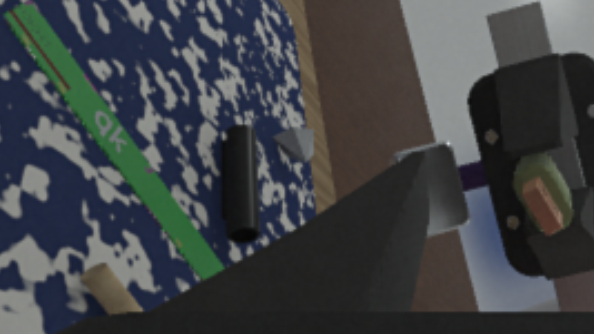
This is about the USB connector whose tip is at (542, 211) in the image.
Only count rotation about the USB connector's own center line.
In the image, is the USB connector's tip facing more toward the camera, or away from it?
Toward
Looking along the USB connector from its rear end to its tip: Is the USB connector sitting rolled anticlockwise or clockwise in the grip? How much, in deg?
16° clockwise
